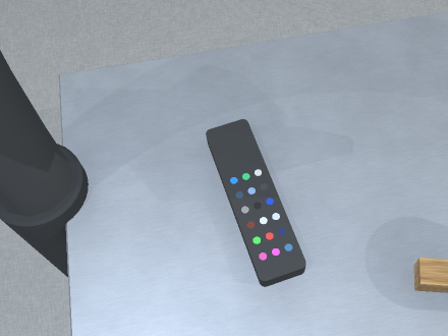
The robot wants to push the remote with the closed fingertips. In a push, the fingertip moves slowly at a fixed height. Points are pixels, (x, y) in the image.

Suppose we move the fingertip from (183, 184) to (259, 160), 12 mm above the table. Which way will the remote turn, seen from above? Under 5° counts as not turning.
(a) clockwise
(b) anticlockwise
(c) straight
a
